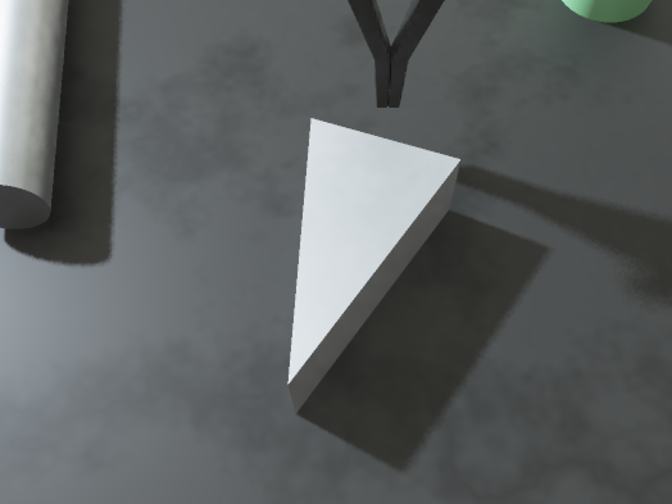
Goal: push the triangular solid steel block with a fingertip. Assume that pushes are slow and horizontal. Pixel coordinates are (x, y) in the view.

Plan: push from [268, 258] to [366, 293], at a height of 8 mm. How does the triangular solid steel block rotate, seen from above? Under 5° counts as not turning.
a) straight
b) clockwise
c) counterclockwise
c
